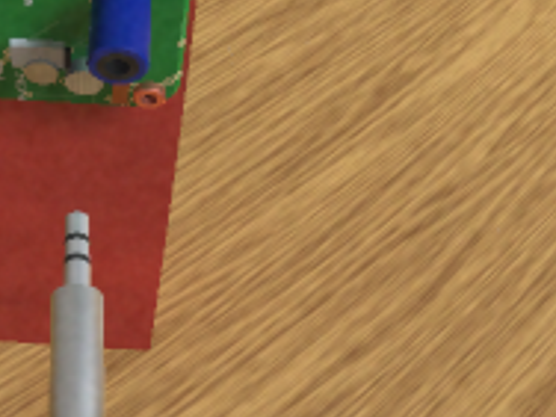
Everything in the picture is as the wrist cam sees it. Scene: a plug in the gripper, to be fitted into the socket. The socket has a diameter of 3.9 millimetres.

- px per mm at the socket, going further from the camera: 4.0
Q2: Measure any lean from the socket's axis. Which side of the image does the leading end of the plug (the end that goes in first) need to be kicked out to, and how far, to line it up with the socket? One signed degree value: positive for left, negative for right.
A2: -3.9°
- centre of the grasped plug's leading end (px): (76, 216)
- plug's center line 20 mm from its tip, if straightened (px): (66, 341)
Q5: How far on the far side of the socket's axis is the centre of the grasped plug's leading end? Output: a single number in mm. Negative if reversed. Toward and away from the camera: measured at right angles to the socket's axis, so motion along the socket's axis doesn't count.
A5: 7
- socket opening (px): (117, 67)
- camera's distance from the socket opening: 15.7 cm
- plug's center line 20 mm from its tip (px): (76, 335)
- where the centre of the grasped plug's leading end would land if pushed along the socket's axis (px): (87, 91)
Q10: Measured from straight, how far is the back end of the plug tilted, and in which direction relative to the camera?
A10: 6.3°, toward the camera
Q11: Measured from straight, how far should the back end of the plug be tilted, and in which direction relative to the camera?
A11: 6.3°, away from the camera
